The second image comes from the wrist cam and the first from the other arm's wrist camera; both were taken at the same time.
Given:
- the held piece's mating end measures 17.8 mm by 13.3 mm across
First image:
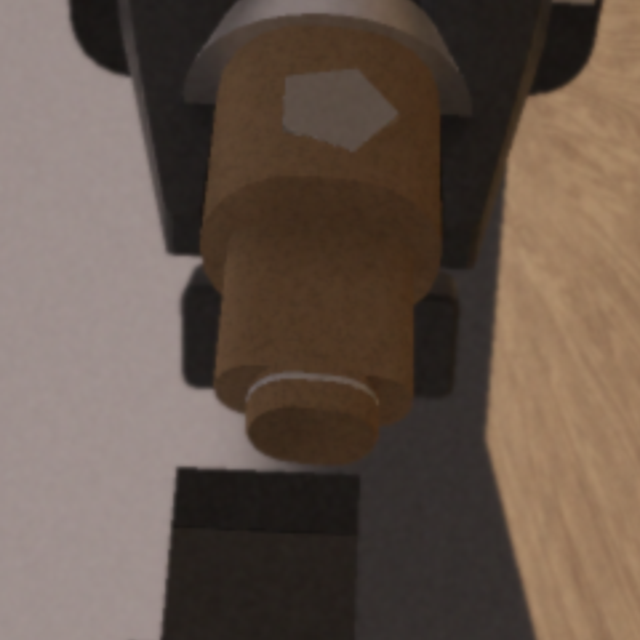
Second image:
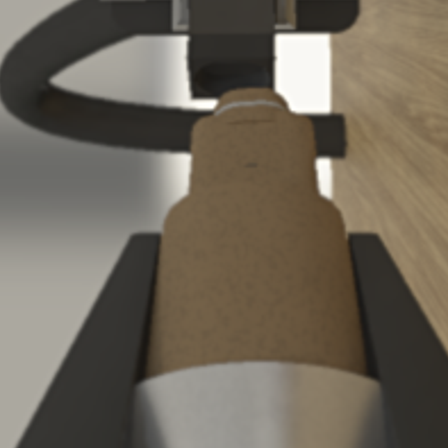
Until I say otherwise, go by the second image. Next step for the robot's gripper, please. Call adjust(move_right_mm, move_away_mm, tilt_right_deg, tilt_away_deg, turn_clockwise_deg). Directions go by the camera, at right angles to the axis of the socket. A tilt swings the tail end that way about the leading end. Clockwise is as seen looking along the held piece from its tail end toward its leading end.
adjust(-4.8, 4.5, 0, 9, 5)
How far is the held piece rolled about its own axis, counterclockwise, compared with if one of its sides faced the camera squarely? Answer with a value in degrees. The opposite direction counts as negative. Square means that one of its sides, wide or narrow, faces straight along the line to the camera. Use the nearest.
4.5
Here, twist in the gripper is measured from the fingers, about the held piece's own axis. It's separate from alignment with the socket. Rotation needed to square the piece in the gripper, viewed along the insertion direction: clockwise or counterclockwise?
Clockwise
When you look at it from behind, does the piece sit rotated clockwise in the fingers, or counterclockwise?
counterclockwise
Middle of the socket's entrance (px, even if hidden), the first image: (269, 500)
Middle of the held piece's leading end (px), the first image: (311, 437)
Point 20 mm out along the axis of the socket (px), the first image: (277, 361)
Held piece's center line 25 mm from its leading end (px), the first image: (318, 294)
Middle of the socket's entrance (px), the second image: (232, 80)
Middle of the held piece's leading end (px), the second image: (252, 108)
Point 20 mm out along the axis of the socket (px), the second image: (231, 151)
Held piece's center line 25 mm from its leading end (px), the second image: (253, 200)
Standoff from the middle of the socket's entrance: 11.3 mm
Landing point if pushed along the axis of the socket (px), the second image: (251, 69)
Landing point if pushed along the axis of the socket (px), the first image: (307, 515)
